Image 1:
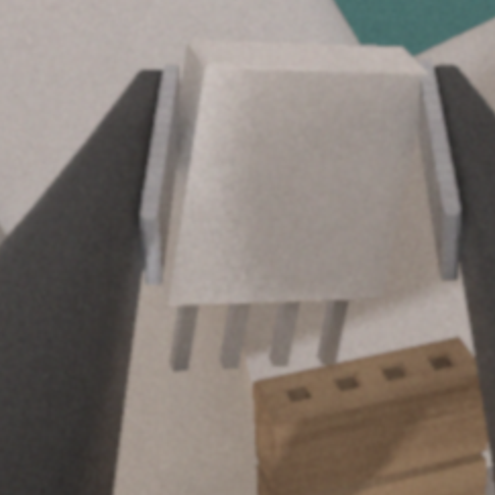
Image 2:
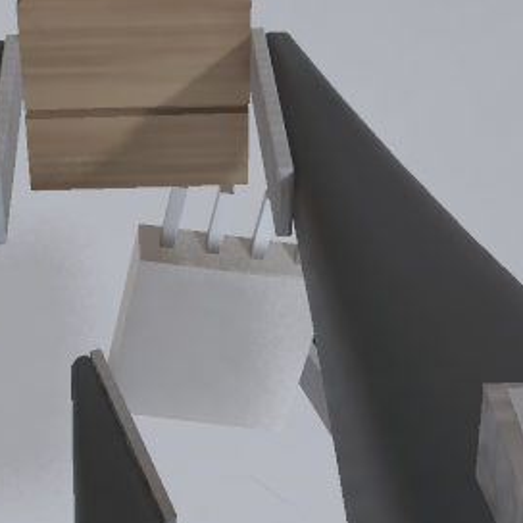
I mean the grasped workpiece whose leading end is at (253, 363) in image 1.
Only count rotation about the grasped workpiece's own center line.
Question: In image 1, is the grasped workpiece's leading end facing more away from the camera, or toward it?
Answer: away

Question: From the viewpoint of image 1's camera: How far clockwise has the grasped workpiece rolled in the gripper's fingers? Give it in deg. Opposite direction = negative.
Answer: -19
